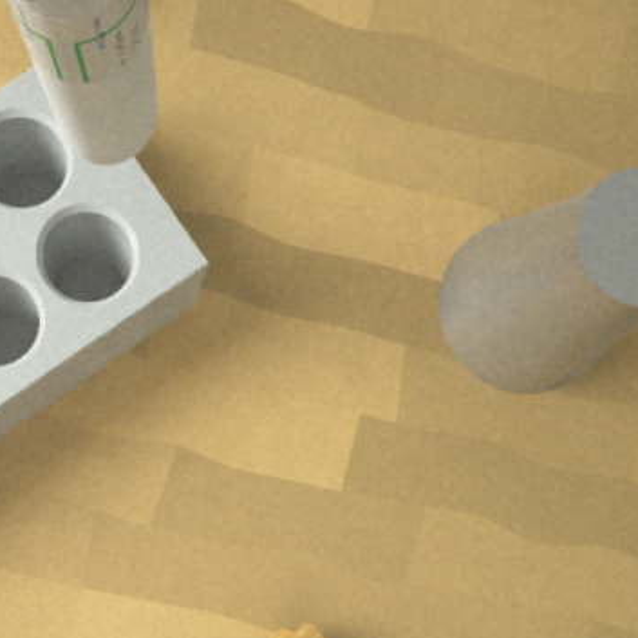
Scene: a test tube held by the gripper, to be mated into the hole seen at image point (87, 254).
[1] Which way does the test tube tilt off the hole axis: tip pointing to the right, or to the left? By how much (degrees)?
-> 8° right

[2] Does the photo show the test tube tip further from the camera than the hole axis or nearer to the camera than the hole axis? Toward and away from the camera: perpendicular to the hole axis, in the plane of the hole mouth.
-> Further

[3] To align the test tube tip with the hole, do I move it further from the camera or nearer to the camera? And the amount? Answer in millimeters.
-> 16 mm nearer

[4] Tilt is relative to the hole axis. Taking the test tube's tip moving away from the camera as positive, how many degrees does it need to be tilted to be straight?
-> -9°
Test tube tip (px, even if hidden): (107, 112)
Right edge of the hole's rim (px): (133, 255)
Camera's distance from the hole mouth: 23.0 cm
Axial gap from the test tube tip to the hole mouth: 44 mm
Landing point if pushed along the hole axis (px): (106, 205)
